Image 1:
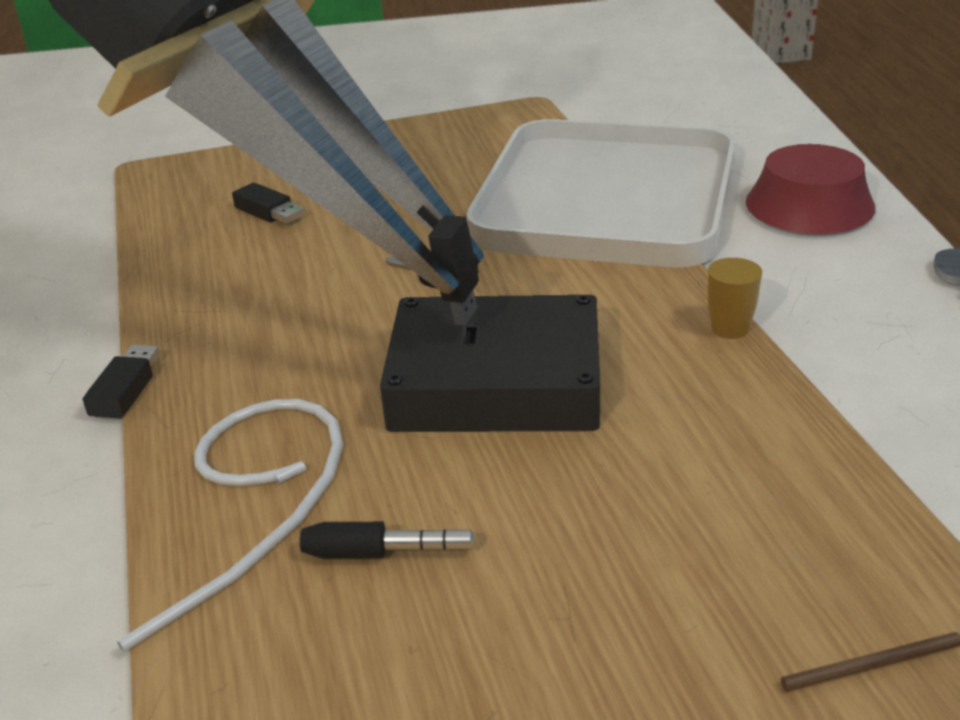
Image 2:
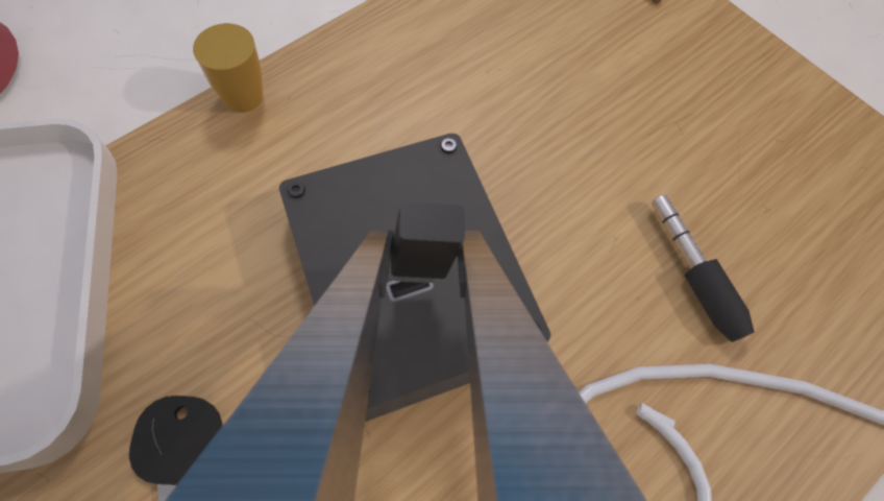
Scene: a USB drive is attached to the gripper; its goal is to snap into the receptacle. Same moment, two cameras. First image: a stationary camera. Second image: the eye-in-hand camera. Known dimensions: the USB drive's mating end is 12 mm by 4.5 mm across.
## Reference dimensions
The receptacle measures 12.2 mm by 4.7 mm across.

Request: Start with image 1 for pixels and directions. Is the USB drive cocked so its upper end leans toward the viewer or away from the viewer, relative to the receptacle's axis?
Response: Toward
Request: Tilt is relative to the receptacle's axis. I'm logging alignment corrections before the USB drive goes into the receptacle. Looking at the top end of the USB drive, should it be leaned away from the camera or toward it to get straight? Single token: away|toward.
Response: away
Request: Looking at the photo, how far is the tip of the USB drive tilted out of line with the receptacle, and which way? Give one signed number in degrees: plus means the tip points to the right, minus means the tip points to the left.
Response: 6°
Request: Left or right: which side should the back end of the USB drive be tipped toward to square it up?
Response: Right
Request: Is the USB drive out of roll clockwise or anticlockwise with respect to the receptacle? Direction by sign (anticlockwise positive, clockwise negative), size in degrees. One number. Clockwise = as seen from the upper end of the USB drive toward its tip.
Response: -20
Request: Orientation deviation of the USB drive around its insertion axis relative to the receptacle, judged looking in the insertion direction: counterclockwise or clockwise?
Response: clockwise
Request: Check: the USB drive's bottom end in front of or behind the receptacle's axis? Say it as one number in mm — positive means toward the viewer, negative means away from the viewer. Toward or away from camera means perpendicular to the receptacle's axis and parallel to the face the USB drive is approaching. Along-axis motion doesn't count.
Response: 1.2
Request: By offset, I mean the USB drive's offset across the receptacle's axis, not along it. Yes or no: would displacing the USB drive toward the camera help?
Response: No
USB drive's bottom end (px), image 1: (466, 316)
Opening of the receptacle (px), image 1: (470, 335)
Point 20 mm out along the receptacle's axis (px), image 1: (467, 292)
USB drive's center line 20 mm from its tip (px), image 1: (457, 273)
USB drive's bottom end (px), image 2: (414, 275)
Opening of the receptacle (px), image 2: (409, 285)
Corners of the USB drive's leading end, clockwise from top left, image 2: (394, 266), (434, 269), (434, 283), (394, 281)
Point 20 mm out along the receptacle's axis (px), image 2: (409, 260)
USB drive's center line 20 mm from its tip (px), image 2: (422, 252)
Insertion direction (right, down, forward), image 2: [-0.04, 0.42, 0.91]
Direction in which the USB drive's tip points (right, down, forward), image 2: [-0.14, 0.35, 0.93]
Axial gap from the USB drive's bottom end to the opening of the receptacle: 9.9 mm
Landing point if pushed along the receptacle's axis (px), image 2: (414, 287)
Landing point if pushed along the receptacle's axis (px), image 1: (467, 337)
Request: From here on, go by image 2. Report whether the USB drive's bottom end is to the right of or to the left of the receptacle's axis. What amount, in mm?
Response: 1.5 mm right
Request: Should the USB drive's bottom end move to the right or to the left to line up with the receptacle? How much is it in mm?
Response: 1.5 mm left
